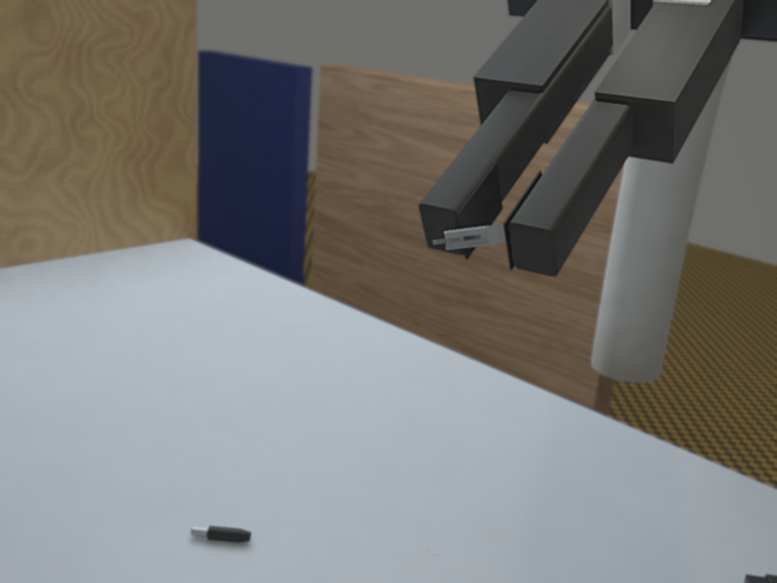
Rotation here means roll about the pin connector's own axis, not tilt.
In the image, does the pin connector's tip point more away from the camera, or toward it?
Toward
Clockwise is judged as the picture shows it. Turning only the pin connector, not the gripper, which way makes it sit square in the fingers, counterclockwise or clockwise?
Clockwise
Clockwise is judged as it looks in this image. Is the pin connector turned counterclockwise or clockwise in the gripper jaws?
Counterclockwise
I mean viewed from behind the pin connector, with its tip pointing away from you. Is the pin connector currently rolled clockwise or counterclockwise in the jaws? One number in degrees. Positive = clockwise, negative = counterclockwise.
18
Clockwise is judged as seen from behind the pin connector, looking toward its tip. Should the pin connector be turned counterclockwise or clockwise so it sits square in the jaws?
Counterclockwise
